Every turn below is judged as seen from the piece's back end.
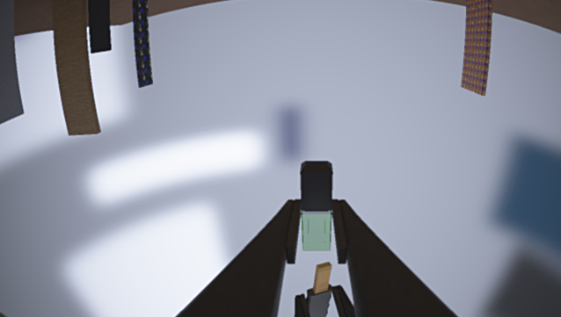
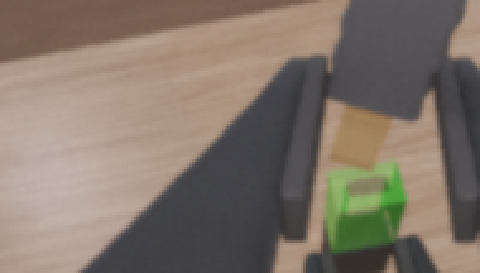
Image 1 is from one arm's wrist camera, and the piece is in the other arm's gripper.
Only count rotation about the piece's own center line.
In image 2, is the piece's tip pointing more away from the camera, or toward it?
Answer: Away
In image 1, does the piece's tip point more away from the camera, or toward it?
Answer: Toward
